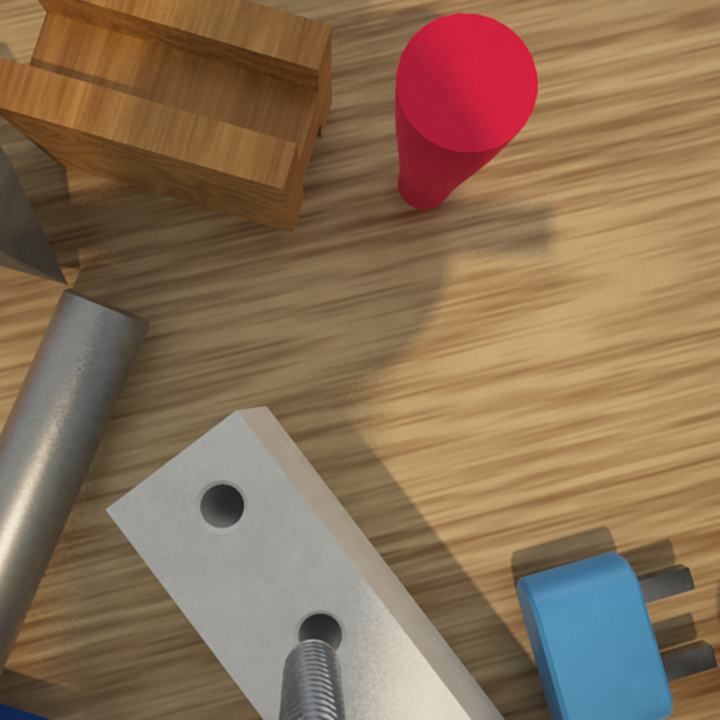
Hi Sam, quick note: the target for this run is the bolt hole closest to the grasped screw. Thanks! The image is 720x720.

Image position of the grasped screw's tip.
(312, 666)

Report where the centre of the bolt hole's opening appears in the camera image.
(320, 637)

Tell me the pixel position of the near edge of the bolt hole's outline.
(321, 614)

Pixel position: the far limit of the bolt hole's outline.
(318, 660)

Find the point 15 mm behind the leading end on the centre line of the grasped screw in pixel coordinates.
(312, 716)

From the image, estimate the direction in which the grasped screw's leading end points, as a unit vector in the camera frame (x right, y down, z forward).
[-0.07, 0.07, 0.99]

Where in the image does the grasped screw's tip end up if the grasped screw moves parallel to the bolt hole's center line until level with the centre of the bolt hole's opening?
(318, 586)

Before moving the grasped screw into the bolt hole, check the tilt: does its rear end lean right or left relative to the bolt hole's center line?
right

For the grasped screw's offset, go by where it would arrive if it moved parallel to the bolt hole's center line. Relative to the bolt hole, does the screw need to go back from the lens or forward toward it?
Back from the lens, 9.9 mm.

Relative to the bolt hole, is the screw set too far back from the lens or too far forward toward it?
Too far forward toward the lens, 9.9 mm.

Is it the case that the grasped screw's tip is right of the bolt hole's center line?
no

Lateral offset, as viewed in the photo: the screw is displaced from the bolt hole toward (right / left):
Left

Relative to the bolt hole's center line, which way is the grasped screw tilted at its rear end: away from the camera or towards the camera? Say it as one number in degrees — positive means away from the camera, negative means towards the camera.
-1
